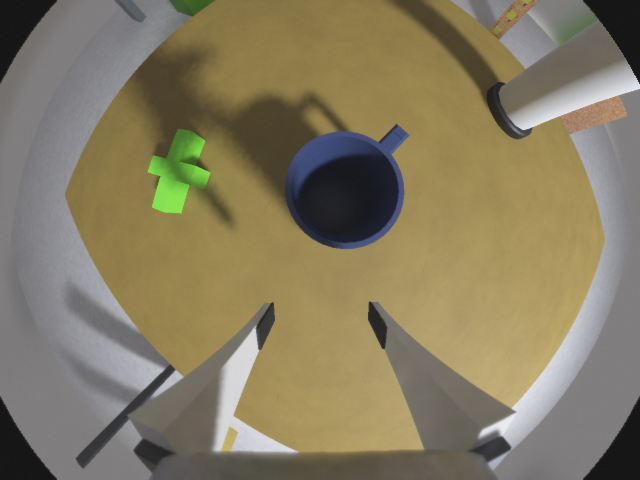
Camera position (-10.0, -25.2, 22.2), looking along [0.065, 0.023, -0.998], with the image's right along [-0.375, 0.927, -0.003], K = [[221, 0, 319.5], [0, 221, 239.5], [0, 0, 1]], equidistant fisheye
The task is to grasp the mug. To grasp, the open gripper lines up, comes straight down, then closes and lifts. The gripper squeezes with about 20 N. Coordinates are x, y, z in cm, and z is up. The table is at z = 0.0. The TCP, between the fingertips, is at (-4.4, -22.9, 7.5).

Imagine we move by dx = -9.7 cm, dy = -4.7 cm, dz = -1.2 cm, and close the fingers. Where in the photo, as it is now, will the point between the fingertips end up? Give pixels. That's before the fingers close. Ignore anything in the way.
(311, 161)

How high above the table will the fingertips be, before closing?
6.3 cm

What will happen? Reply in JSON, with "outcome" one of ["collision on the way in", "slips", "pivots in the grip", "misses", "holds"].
{"outcome": "collision on the way in"}

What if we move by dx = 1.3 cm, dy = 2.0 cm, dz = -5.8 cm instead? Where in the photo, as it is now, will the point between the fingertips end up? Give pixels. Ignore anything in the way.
(335, 307)

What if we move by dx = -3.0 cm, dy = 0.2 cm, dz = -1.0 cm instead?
(339, 271)
